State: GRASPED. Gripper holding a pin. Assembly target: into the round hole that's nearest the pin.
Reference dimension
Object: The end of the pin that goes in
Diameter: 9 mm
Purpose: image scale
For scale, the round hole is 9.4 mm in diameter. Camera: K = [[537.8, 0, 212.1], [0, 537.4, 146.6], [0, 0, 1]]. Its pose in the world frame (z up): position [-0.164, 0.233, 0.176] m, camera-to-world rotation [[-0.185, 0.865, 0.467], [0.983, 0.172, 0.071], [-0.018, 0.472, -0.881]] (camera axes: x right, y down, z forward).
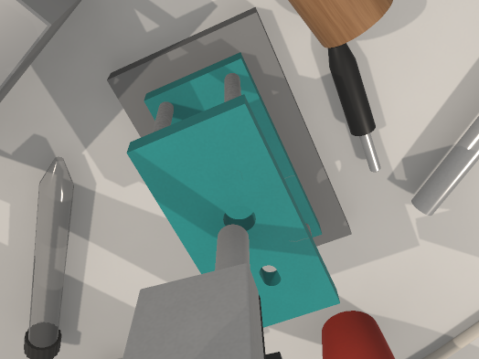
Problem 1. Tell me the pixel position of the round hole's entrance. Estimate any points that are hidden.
(239, 219)
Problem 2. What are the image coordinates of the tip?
(233, 238)
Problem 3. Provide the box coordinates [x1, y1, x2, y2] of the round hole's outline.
[223, 205, 255, 232]
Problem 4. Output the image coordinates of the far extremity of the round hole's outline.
(239, 232)
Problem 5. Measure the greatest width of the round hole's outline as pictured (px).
33
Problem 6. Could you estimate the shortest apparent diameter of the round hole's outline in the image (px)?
26
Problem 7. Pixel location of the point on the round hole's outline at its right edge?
(255, 218)
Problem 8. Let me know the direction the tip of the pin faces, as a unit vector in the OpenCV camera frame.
[0.05, -0.32, 0.95]
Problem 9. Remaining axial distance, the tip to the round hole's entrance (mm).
3 mm
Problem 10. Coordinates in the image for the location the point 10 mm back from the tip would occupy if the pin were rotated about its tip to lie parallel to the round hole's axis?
(233, 261)
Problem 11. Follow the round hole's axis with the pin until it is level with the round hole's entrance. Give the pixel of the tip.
(232, 232)
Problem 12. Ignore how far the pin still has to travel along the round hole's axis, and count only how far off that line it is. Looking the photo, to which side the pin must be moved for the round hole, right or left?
Right
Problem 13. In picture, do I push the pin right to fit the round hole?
Yes
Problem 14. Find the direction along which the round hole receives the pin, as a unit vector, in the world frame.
[0.00, 0.00, -1.00]
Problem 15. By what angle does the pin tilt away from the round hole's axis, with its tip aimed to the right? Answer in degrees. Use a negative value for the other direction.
1
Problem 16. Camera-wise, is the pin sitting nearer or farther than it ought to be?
farther
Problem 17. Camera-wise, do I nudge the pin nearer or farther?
nearer
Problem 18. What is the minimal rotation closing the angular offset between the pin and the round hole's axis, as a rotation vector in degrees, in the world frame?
[-3, 9, 0]
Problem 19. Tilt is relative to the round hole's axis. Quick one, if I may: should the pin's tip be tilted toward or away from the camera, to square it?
Toward
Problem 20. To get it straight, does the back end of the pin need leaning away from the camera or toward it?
Away from the camera
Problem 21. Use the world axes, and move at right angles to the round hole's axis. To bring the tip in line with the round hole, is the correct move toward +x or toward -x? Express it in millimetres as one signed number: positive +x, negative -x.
-5
